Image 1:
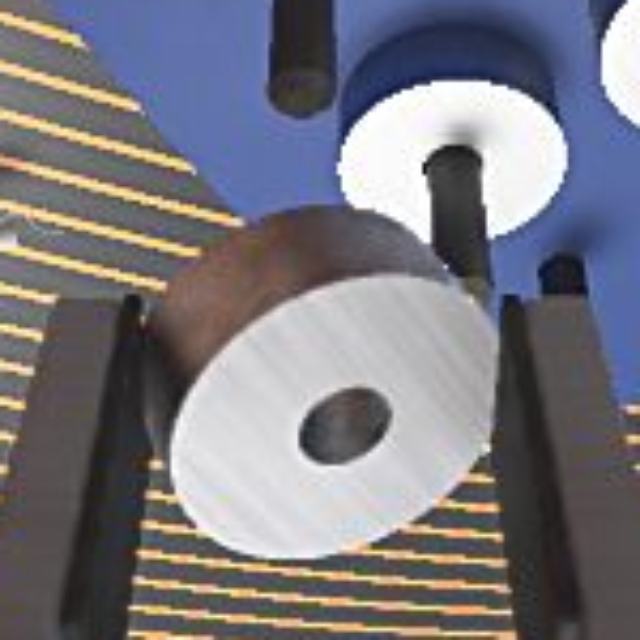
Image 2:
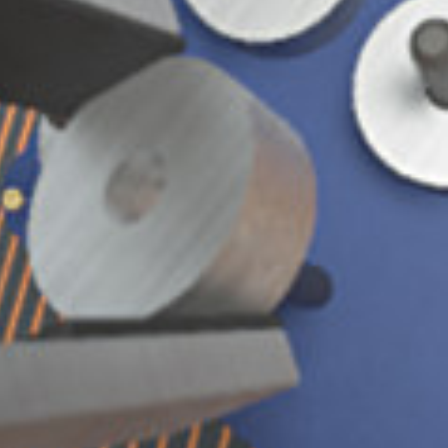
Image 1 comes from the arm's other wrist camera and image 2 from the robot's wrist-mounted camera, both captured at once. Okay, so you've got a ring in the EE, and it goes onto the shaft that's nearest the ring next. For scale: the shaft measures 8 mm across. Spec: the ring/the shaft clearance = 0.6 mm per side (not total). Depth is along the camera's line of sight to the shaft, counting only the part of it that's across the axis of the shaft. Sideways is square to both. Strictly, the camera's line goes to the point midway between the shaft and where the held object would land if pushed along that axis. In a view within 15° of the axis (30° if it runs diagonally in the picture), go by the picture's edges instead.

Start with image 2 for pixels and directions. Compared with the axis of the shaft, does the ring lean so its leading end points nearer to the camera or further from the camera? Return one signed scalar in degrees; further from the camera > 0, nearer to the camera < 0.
-24.7
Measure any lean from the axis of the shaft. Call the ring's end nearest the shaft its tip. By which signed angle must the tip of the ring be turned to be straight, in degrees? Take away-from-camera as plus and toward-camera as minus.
+24.7°
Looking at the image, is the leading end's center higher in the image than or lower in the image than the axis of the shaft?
higher
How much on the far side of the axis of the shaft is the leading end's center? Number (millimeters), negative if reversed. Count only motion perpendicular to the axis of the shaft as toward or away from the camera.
-1.9
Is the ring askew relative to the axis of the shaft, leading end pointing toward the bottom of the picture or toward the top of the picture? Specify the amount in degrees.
down, 6.9°
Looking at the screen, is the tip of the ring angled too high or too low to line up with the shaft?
Too low
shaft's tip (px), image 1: (301, 104)
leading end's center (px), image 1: (294, 347)
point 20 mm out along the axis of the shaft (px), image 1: (298, 230)
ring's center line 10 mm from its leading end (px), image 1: (332, 406)
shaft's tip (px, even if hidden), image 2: (255, 266)
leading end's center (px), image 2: (202, 231)
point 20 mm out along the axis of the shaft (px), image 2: (216, 250)
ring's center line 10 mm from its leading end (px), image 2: (151, 198)
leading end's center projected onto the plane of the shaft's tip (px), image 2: (271, 260)
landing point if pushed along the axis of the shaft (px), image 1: (300, 120)
